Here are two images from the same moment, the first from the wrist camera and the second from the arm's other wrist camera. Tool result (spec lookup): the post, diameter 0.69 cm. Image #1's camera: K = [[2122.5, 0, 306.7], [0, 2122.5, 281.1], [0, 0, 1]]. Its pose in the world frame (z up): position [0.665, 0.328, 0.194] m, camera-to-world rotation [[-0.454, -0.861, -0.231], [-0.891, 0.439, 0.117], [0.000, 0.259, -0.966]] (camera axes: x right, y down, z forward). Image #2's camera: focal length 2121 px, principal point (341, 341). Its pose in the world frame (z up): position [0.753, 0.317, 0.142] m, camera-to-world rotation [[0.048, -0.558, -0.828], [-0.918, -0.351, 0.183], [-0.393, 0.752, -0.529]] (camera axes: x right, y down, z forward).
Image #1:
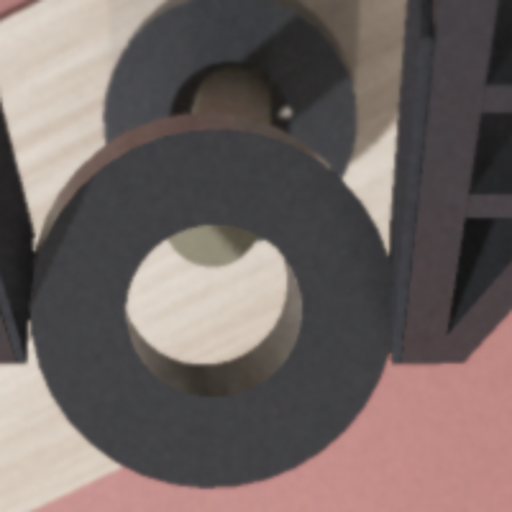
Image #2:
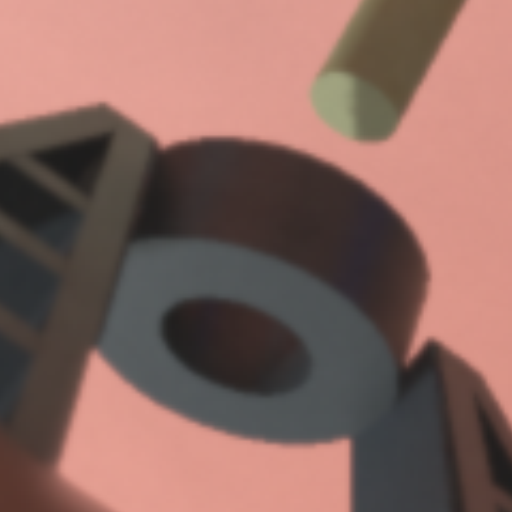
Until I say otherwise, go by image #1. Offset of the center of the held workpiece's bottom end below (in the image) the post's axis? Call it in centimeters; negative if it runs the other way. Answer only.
0.12
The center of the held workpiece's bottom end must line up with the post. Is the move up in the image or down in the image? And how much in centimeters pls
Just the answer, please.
up, 0.12 cm
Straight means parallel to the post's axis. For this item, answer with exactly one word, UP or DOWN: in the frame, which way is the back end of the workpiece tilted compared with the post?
UP
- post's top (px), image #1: (211, 220)
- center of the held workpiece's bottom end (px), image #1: (205, 283)
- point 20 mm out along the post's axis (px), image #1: (197, 295)
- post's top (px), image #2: (353, 108)
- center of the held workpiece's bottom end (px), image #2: (274, 244)
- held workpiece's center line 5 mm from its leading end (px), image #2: (253, 301)
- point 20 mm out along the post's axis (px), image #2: (235, 318)
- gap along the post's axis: 1.26 cm
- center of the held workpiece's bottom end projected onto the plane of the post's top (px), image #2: (346, 116)
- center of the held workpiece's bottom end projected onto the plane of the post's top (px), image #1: (213, 237)
